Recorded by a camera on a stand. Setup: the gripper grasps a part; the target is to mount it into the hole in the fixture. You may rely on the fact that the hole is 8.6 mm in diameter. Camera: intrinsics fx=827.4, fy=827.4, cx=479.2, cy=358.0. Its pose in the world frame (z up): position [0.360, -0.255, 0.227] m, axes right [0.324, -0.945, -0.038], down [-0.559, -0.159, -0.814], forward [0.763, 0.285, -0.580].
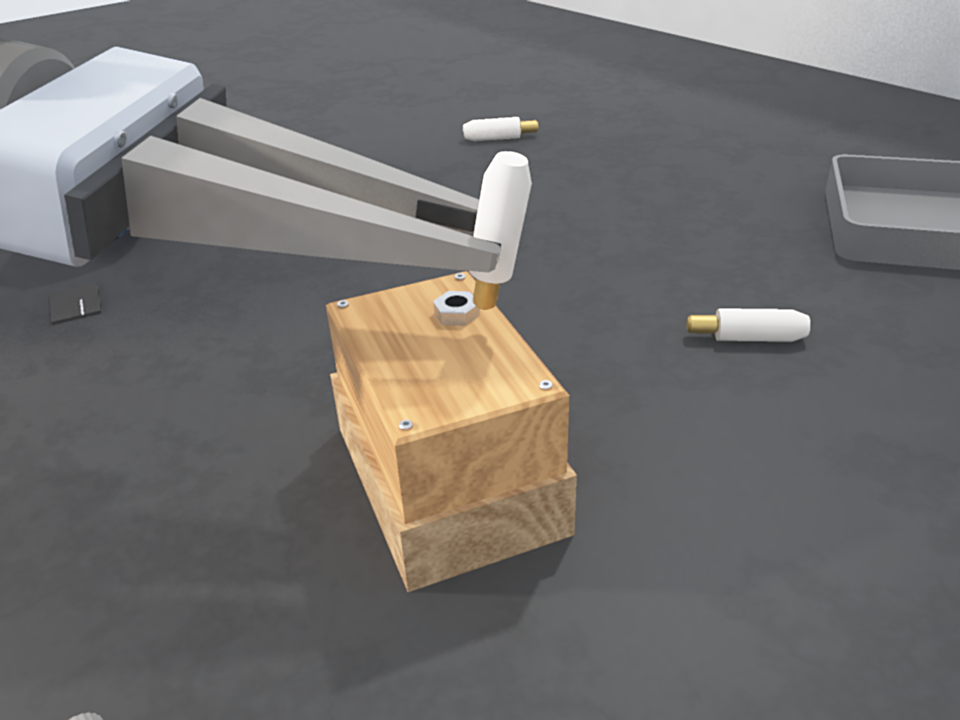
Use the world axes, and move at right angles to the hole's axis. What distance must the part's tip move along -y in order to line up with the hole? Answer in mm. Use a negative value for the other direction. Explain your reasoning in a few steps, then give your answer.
Move right ≈ -9.6 mm, along [0.36, -0.93, 0.00]
Move farther from the camera ≈ 11.0 mm, along [0.93, 0.36, 0.00]
y: -9.6 × -0.93 + 11.0 × 0.36 = 12.9 mm
So: -12.9

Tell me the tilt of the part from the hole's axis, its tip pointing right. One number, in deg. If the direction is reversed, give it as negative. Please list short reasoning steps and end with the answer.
Tip at (483, 305)
50 mm back along its center line: (509, 172)
If it were straight, that would be at (478, 167)
The difference has a component of 30.7 px right
At about 3.24 px/mm, that's 30.7 / 3.24 = 9.5 mm
Its back end leans asin(9.5 / 50) = 11° that way, so its tip points left
So: -11

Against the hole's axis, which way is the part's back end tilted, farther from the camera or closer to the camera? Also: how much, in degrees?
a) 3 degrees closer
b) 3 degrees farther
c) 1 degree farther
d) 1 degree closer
a

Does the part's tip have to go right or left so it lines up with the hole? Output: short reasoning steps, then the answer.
Tip at (483, 305), hole at (456, 301)
Gap along the axis ≈ 4.7 mm
Pushed straight in, it lands at (484, 316)
Its miss has a component of 27.1 px right
Scale that way ≈ 2.83 px/mm
Offset = 27.1 / 2.83 = 9.6 mm
So: Left

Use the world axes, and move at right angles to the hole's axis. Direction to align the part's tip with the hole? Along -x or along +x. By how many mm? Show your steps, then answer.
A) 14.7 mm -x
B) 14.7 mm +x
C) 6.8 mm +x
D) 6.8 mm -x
Move right ≈ -9.6 mm, along [0.36, -0.93, 0.00]
Move farther from the camera ≈ 11.0 mm, along [0.93, 0.36, 0.00]
x: -9.6 × 0.36 + 11.0 × 0.93 = 6.8 mm
So: C

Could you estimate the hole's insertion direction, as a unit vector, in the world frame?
[0.00, 0.00, -1.00]

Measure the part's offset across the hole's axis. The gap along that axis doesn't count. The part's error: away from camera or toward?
Toward the camera.

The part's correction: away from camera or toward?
Away from the camera.

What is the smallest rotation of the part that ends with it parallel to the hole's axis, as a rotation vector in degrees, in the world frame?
[-11, -1, 0]
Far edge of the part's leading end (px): (483, 300)
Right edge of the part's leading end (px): (492, 305)
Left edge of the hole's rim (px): (444, 301)
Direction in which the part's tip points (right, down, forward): [-0.15, 0.77, 0.61]
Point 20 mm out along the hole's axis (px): (453, 251)
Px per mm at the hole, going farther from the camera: 1.5
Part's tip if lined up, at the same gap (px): (455, 290)
